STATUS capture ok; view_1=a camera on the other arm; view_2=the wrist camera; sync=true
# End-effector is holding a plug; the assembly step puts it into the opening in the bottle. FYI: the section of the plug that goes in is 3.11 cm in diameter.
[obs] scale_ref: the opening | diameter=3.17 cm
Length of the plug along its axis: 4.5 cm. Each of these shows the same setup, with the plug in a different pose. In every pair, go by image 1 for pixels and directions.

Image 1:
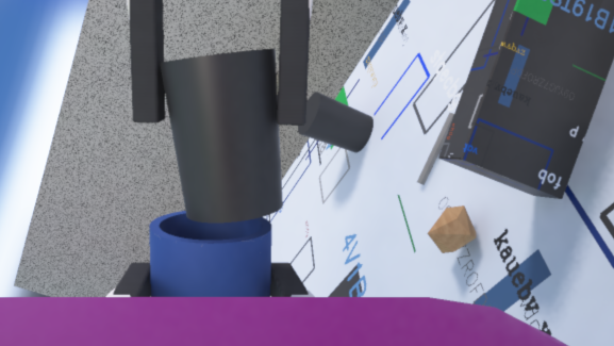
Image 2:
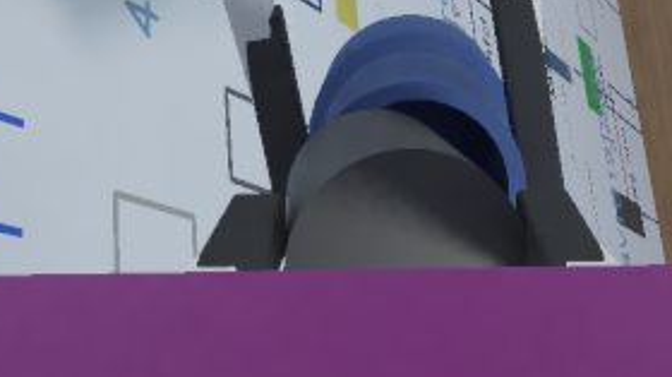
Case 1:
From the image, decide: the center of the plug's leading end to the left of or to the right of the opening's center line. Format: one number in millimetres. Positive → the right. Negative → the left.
7.2
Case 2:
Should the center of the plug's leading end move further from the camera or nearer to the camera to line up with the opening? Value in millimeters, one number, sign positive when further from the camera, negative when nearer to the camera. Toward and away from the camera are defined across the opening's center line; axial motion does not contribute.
1.4
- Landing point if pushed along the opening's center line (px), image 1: [234, 225]

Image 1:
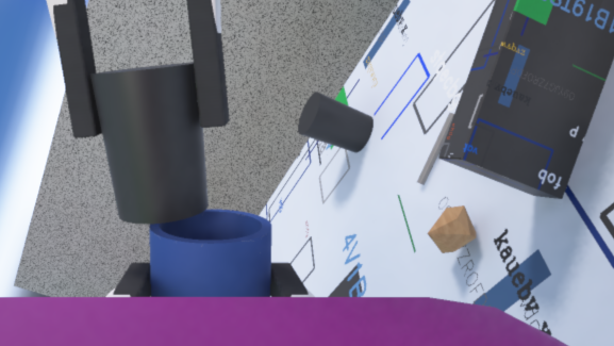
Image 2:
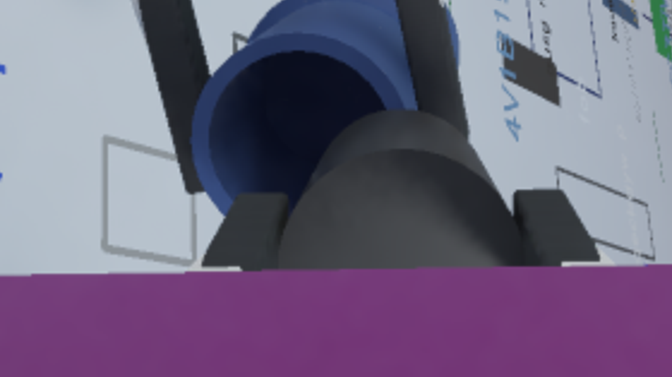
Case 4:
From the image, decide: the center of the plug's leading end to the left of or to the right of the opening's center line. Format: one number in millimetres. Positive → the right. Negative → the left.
-14.8
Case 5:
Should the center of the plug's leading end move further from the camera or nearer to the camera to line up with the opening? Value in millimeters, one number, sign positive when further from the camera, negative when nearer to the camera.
-11.9
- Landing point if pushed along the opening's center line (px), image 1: [163, 214]

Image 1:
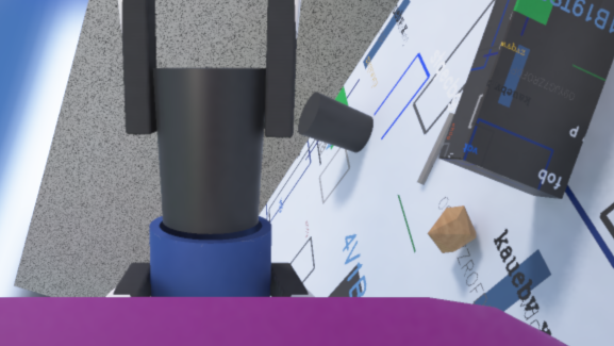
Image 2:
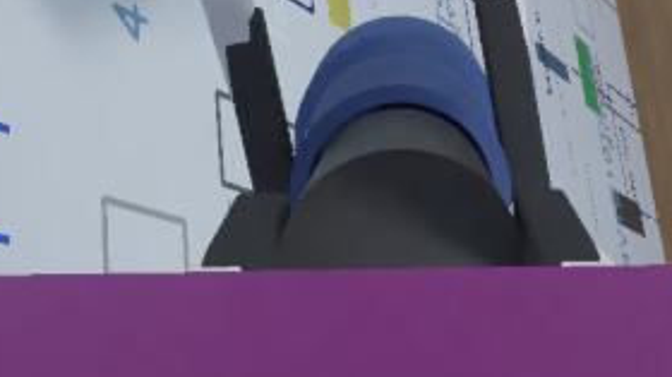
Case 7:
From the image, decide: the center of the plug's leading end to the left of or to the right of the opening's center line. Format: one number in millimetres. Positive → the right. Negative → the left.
-0.1
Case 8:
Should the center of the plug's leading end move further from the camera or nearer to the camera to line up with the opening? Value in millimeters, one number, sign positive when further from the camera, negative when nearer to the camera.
0.3
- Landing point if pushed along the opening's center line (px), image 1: [210, 224]
